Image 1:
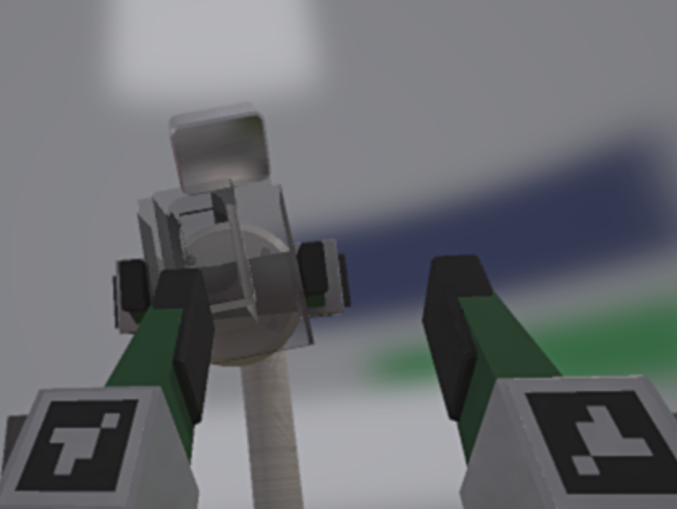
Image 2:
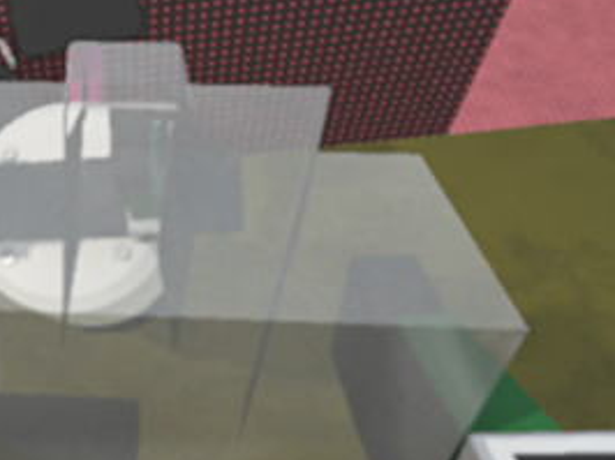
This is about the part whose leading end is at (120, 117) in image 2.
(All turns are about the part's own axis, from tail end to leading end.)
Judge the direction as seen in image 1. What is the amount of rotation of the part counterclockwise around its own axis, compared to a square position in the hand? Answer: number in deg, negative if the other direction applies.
5.5
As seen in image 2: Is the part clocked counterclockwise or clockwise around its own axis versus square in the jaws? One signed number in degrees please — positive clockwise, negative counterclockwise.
5.5
